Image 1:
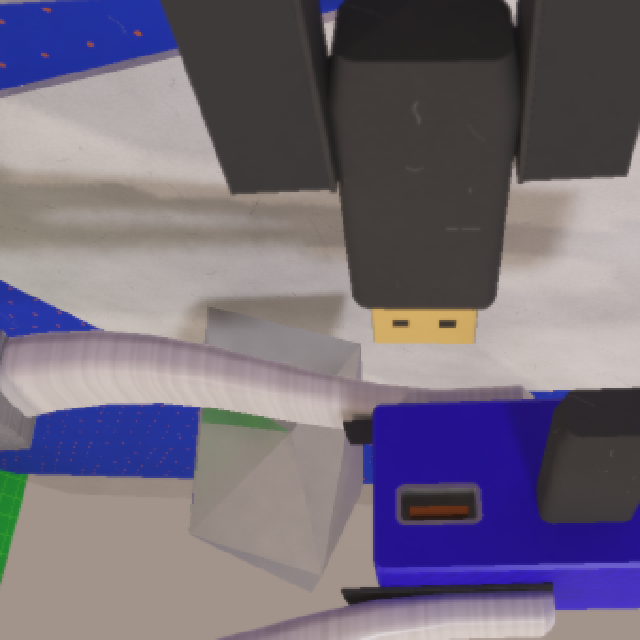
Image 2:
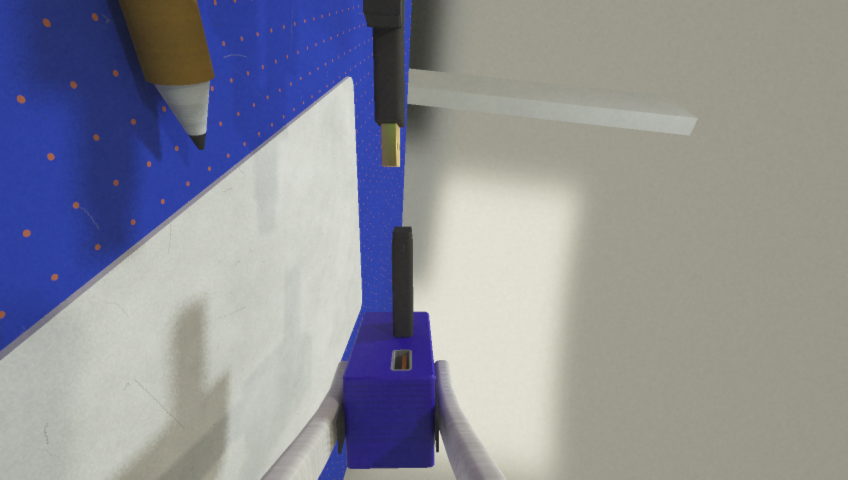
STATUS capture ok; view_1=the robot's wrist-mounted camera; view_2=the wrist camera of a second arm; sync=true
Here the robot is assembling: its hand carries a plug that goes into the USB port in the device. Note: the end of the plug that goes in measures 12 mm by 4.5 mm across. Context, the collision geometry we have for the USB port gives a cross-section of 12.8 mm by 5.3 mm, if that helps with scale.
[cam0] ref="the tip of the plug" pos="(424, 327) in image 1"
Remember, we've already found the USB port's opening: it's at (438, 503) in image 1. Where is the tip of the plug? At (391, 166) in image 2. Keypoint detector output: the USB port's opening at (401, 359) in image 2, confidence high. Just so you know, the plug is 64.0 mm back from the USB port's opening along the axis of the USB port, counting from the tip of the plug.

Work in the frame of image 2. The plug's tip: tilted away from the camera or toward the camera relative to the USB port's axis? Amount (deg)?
1° toward
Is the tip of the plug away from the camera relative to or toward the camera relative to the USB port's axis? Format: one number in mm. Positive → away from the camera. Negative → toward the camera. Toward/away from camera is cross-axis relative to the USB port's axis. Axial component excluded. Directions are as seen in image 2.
-0.8
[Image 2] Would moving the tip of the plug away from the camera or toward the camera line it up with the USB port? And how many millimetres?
0.8 mm away
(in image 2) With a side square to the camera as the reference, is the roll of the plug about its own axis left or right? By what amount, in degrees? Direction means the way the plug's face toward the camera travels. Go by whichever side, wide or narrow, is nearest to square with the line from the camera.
6° left
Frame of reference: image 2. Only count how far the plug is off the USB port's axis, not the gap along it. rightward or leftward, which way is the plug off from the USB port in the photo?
leftward
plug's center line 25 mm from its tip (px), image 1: (423, 217)
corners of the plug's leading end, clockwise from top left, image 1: (374, 309), (474, 310), (475, 345), (373, 344)
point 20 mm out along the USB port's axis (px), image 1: (437, 465)
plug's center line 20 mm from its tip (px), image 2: (390, 96)
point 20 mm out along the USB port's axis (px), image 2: (401, 303)
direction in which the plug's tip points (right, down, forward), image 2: [0.00, 0.98, 0.19]
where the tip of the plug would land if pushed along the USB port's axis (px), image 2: (394, 361)
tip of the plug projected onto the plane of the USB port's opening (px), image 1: (432, 489)
